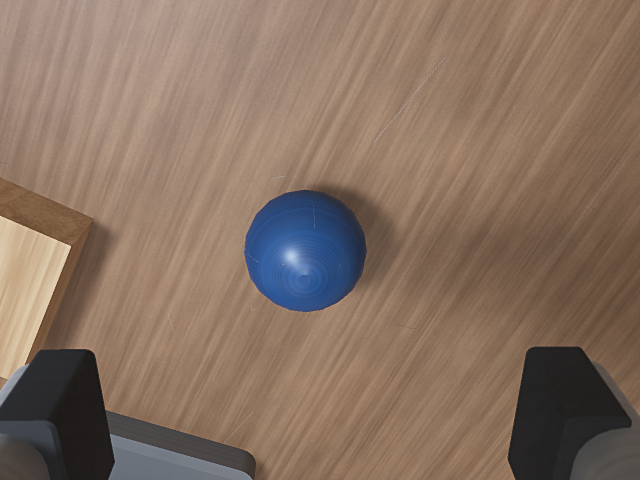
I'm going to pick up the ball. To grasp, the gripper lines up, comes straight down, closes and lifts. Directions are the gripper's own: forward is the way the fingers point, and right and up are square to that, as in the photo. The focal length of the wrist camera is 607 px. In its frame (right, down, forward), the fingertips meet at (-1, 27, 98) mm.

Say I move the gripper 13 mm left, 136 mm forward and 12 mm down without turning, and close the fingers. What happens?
A finger catches its edge, and pushes it aside.
